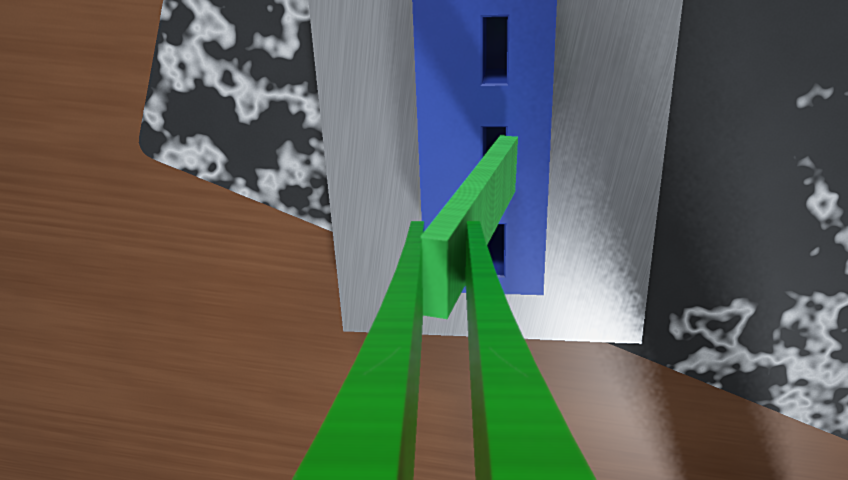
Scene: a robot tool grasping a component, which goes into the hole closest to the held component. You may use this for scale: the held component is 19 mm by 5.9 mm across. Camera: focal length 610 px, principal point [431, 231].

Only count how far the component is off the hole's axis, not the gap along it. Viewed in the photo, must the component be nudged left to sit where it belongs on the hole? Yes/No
Yes

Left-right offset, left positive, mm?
-5 mm

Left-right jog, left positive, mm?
5 mm

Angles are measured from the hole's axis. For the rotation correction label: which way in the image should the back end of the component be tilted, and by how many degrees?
Right, 10°

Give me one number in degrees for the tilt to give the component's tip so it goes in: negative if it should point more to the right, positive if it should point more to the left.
+10°

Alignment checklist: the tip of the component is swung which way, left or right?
right

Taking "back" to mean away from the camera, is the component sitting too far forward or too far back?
too far forward

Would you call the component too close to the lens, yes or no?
Yes
